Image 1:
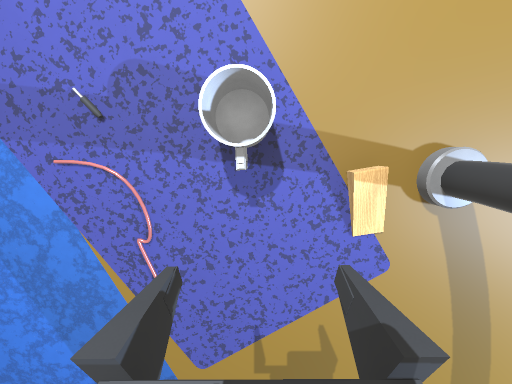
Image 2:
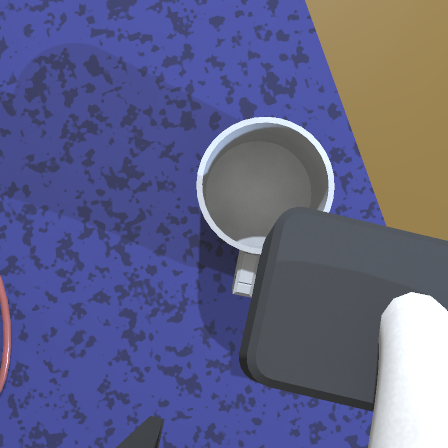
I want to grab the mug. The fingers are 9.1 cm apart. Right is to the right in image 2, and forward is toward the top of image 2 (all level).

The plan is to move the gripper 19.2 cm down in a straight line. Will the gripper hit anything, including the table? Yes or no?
No
